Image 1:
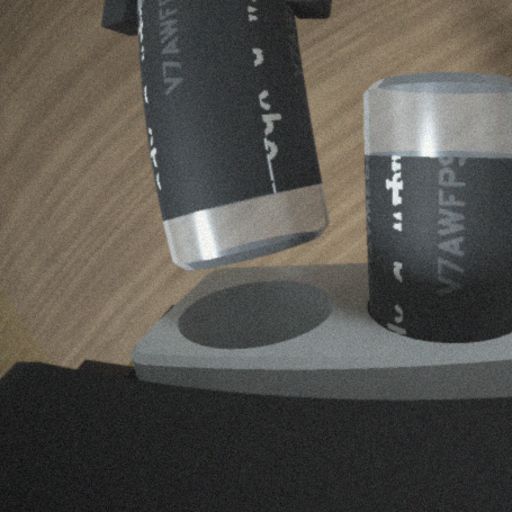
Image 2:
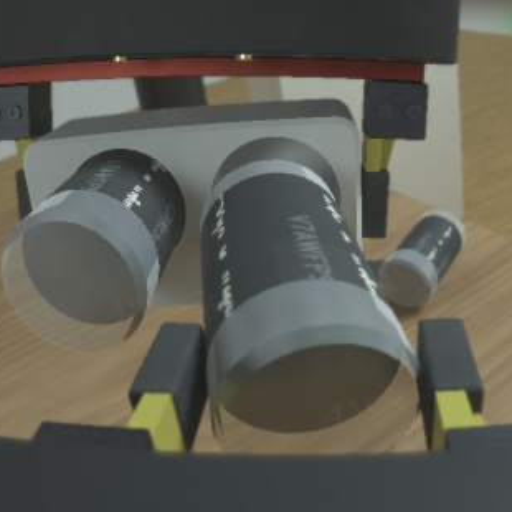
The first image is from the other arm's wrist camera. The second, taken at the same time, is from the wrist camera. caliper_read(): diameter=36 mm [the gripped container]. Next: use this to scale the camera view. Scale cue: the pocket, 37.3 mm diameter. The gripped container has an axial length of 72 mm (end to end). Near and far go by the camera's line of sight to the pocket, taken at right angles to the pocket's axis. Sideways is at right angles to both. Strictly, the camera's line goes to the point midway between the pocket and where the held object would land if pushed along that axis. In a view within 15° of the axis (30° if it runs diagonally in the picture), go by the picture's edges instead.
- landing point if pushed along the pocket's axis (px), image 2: (271, 203)
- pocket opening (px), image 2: (275, 200)
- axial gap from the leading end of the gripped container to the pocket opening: 14.2 mm
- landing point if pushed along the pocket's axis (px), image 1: (261, 307)
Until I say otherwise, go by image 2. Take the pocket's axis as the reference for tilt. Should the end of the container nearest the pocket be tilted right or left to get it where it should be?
right
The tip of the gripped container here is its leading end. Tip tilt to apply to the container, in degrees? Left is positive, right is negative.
-10°
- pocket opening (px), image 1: (255, 309)
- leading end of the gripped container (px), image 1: (253, 248)
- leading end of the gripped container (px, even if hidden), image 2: (268, 221)
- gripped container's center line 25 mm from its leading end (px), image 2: (281, 271)
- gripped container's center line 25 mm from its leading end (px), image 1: (230, 137)
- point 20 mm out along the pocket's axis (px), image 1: (243, 223)
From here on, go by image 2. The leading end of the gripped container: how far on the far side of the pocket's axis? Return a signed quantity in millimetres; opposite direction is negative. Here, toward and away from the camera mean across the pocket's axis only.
0.9
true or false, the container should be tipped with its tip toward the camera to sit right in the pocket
false
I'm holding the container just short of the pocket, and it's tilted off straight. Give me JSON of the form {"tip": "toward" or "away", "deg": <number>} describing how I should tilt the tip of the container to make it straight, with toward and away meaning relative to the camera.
{"tip": "away", "deg": 4}
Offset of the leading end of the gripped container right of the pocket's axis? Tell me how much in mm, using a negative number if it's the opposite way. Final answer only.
-1.1
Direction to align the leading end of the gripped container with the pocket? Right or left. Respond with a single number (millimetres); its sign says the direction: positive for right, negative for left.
1.1
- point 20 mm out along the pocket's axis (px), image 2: (272, 227)
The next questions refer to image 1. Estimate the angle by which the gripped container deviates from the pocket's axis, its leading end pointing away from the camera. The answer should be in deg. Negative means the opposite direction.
-8
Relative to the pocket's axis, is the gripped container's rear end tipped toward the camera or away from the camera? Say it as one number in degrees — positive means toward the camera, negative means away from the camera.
-8
